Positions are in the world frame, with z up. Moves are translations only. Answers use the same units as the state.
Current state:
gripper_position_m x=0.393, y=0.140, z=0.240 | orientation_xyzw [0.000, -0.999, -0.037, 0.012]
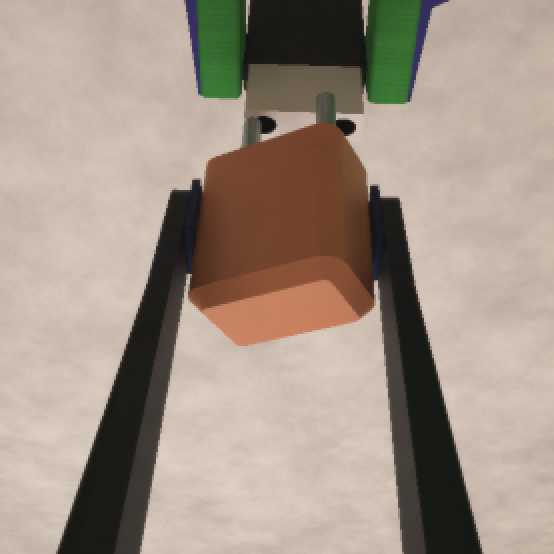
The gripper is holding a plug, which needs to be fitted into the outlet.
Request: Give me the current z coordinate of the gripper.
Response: 0.240
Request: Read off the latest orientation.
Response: [0.000, -0.999, -0.037, 0.012]
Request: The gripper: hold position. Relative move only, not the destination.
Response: x=0.000, y=0.000, z=0.000
